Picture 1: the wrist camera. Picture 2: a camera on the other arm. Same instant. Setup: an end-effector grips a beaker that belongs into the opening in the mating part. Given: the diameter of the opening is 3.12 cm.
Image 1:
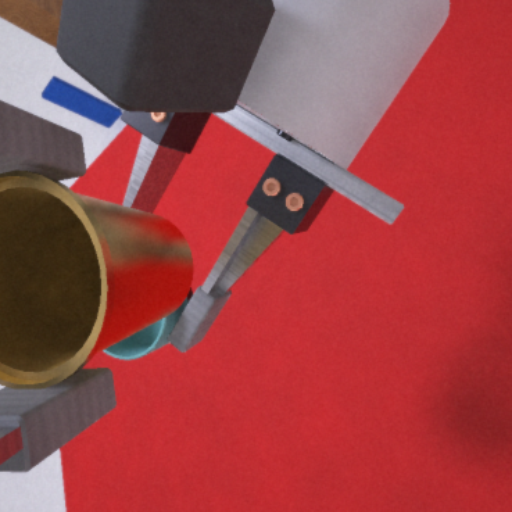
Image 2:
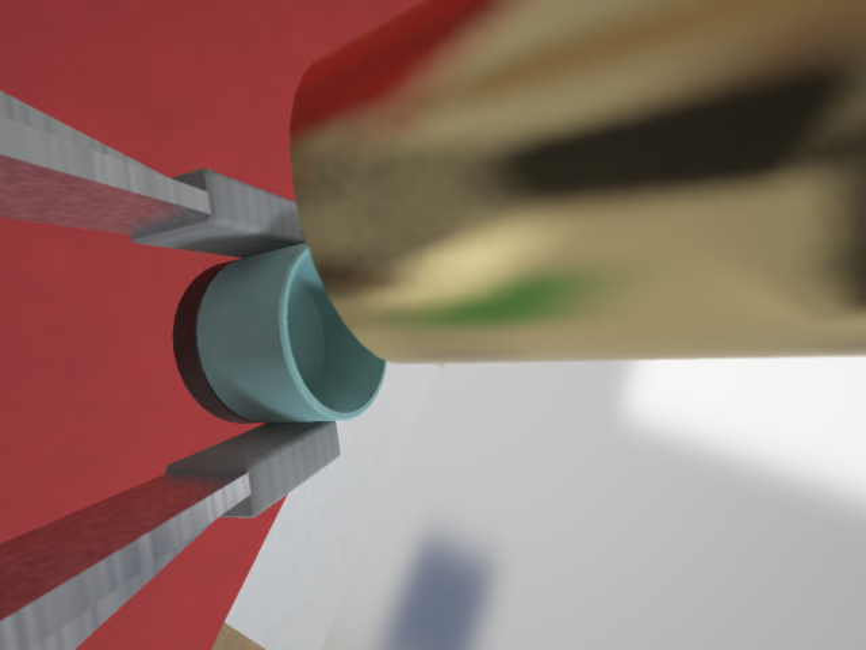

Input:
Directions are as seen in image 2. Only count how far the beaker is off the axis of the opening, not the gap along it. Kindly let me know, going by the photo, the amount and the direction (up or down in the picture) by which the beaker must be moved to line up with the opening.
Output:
Down, 13 mm
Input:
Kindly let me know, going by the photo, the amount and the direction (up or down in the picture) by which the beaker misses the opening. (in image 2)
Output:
Up, 13 mm
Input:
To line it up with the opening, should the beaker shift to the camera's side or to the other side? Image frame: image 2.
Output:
the other side
